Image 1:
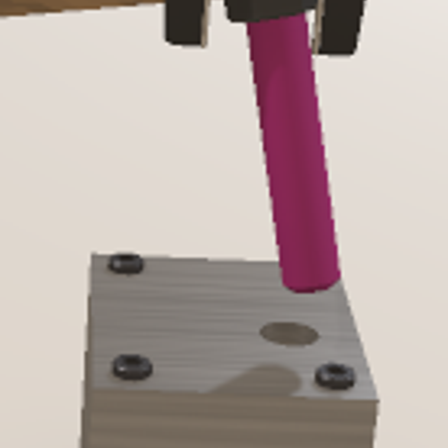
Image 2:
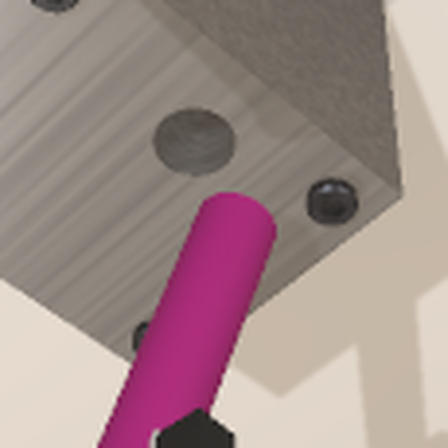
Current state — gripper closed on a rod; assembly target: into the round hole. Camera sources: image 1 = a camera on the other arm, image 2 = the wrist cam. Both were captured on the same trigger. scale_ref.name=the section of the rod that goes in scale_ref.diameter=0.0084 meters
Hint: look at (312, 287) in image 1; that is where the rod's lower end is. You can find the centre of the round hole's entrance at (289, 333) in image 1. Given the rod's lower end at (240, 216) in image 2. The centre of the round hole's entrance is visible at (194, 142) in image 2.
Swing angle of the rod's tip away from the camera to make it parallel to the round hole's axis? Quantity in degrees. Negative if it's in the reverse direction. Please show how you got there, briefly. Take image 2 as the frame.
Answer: If it were straight, the rod would be seen about 40° from end-on
It's seen about 44° from end-on
Its tail end leans 44 - 40 = 4° farther from the camera, so its tip points closer to the camera
Answer: 4
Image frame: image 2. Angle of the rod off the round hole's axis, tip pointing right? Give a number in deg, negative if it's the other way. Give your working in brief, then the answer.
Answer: Tip at (240, 216)
30 mm back along its center line: (152, 434)
If it were straight, that would be at (238, 433)
The difference has a component of 86.6 px left
At about 11.11 px/mm, that's 86.6 / 11.11 = 7.8 mm
Its tail end leans asin(7.8 / 30) = 15° that way, so its tip points right
Answer: 15
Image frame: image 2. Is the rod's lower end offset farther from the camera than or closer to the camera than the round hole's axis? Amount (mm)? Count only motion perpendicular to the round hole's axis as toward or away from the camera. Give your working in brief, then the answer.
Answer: Image 2: tip at (240, 216), round hole at (194, 142)
Image 1: tip at (312, 287), round hole at (289, 333)
Let g be the gap along the axis, d the offset away from image 2's camera, and s the offset to the right in image 2
s ≈ 4.9 mm
In image 2 it looks 7.2 mm out along the axis: 0.6 g + 0.8 d - 0.02 s = 7.2
In image 1 it looks 7.0 mm out along the axis: 0.91 g - 0.31 d - 0.26 s = 7.0
Solving: g = 9.7 mm, d = 1.8 mm
Answer: farther, 1.8 mm
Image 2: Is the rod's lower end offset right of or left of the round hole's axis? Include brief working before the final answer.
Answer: Tip at (240, 216), round hole at (194, 142)
Gap along the axis ≈ 9.7 mm
Pushed straight in, it lands at (240, 158)
Its miss has a component of 46.1 px right
Scale that way ≈ 9.45 px/mm
Offset = 46.1 / 9.45 = 4.9 mm
Answer: right
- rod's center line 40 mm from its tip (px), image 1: (274, 10)
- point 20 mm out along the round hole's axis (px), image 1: (303, 207)
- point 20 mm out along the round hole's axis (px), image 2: (189, 269)
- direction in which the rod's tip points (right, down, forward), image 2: [0.26, -0.72, 0.64]
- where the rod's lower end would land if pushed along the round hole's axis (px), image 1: (305, 348)
